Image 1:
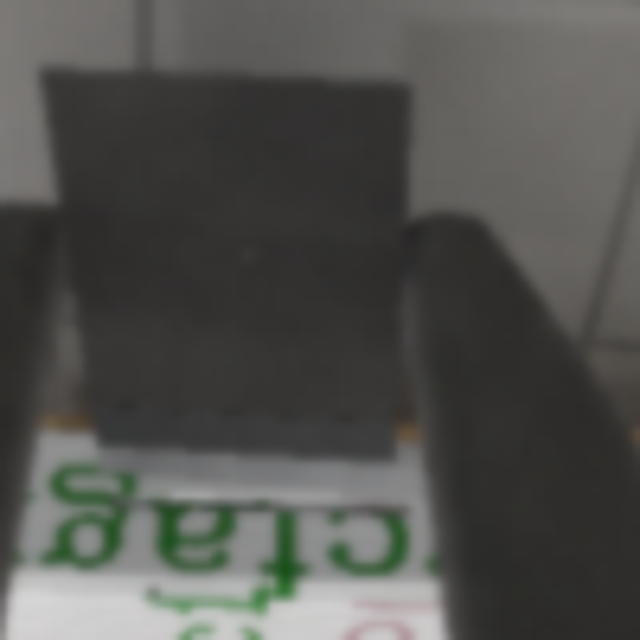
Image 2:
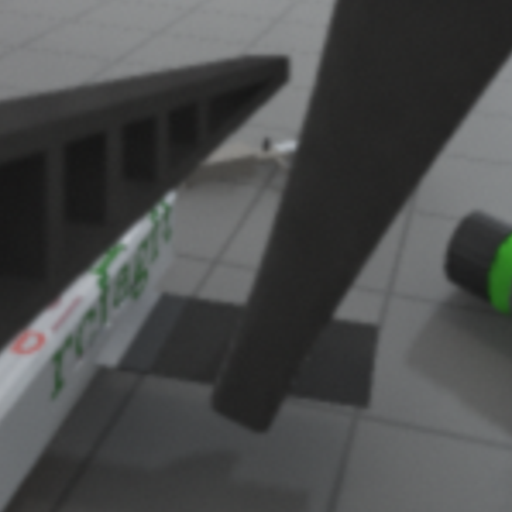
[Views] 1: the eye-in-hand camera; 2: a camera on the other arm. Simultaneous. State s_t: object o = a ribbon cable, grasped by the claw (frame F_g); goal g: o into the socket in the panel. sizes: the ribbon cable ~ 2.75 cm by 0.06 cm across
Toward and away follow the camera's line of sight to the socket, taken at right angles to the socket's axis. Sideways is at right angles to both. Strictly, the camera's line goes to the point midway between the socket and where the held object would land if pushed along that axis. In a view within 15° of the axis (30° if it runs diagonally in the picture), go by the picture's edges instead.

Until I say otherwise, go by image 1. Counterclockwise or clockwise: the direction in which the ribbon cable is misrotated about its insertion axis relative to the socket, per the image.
clockwise
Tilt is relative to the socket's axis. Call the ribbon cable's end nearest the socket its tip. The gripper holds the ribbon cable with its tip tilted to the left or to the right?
The tip is tilted to the right.
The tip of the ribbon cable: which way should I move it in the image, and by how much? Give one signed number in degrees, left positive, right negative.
3°
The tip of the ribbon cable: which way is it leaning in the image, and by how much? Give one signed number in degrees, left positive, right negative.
-3°
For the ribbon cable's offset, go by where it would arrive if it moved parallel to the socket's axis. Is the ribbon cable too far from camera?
Yes
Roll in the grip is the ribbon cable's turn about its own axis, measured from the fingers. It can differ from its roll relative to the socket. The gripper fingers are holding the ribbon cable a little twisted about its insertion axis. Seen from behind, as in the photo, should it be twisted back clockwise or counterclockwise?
Counterclockwise
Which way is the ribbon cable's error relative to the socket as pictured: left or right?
Left
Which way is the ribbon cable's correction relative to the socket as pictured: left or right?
Right
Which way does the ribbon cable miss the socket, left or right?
left
